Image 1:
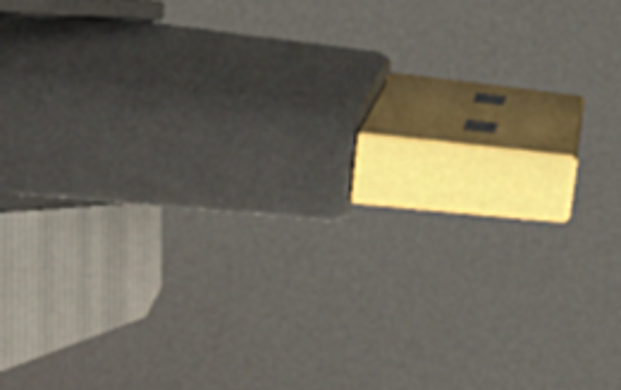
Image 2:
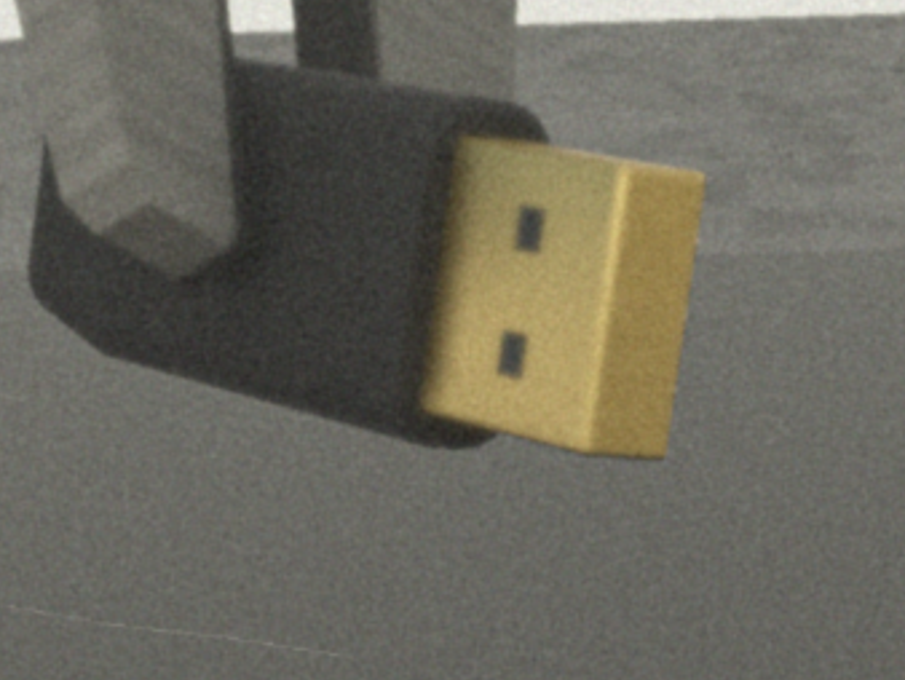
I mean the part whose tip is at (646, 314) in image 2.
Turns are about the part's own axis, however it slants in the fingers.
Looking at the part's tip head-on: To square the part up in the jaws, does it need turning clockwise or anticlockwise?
Clockwise
